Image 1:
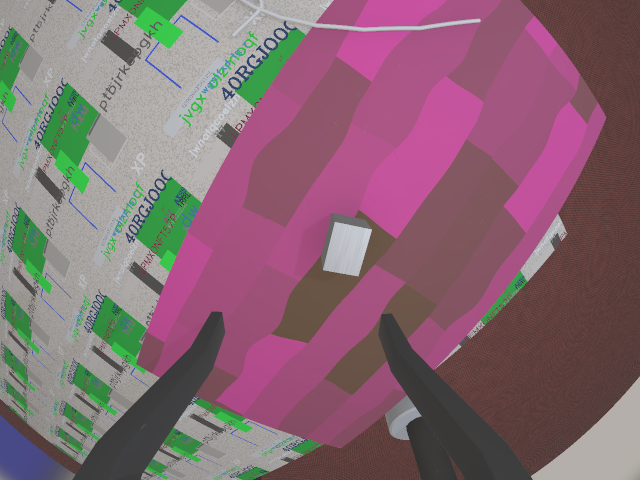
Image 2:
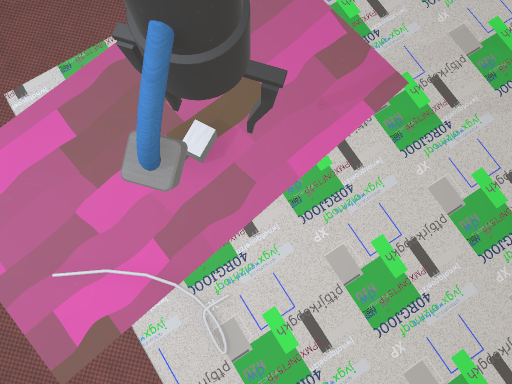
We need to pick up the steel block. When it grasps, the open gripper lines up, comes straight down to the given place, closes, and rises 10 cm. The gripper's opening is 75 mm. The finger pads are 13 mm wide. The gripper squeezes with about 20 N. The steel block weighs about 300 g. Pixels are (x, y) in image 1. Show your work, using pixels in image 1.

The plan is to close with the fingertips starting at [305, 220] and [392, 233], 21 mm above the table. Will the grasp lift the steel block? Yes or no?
Way in: clear.
The fingers overlap it by 8 mm from their tips.
Width at the pads: 31 mm
Once gripped, the pads press on it head-on.
Weight: about 300 g
Center of mass: [344, 244], 18 mm horizontally from the middle of where it's gripped
The pads can hold that.
Answer: Yes
